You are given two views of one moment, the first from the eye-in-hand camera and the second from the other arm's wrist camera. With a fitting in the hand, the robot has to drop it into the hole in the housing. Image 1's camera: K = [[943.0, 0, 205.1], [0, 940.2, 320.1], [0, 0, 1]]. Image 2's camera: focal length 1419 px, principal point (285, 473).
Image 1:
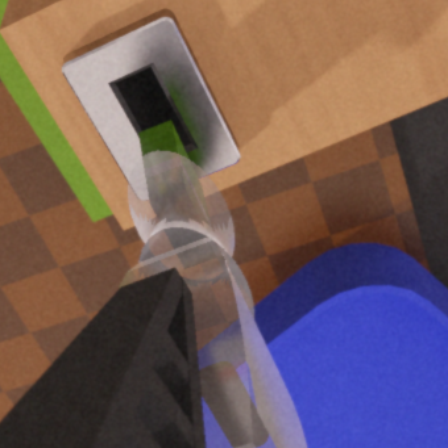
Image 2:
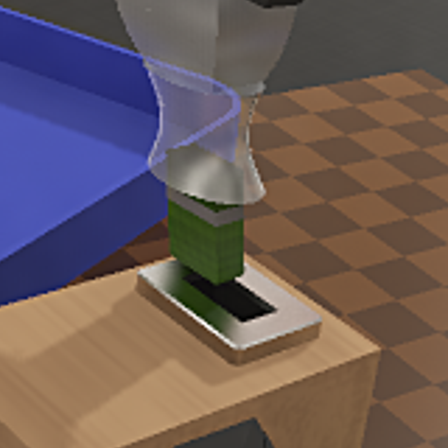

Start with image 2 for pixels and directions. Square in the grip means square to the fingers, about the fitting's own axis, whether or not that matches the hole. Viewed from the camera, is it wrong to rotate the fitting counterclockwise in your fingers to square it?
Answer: No
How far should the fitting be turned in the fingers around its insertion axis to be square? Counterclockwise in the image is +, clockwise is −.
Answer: 3.8°
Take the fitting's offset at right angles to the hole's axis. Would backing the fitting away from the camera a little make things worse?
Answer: Yes
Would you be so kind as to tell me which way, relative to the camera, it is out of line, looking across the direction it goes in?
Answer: Away from the camera
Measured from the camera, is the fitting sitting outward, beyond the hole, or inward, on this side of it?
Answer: Outward
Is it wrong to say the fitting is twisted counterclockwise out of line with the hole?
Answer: Yes
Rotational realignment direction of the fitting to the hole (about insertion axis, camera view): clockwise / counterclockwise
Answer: counterclockwise
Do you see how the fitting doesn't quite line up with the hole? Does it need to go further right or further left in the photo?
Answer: It needs to go further right.
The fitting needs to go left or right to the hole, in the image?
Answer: Right
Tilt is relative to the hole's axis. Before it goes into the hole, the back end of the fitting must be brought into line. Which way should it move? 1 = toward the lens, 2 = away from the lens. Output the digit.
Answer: 1
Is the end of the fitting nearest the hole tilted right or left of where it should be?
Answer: right
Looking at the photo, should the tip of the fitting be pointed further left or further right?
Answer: It should be pointed further left.
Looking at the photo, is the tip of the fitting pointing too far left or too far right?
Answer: It's pointing too far right.
